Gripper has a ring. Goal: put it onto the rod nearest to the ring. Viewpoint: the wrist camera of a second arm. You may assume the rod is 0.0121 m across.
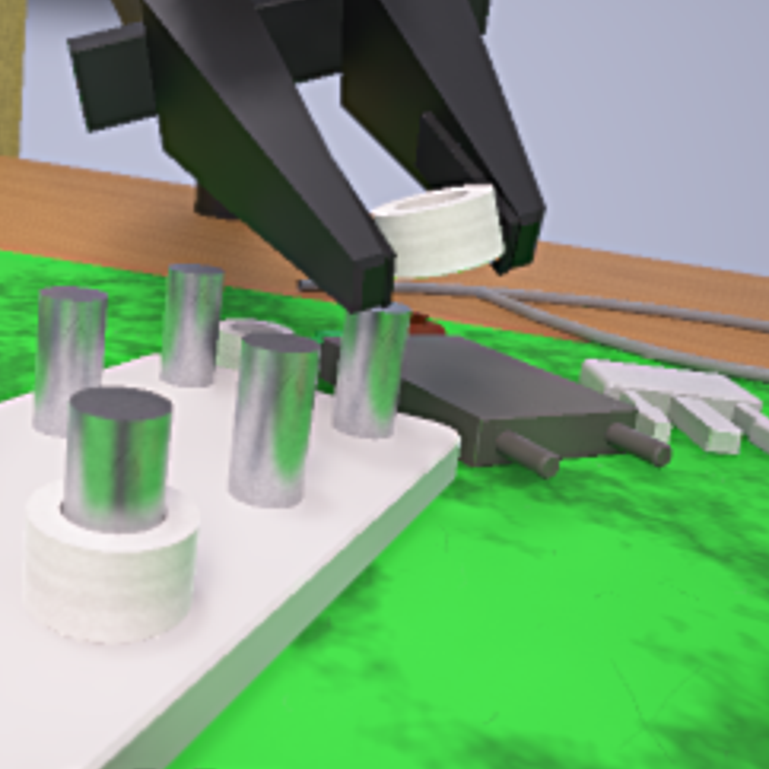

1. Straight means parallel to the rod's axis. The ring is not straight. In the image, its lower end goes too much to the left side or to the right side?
right

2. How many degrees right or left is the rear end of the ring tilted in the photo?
18° left.

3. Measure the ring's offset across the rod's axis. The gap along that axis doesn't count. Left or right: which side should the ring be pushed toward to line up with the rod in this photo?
left

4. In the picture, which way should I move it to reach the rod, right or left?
left

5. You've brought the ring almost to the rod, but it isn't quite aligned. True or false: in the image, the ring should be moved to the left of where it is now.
True
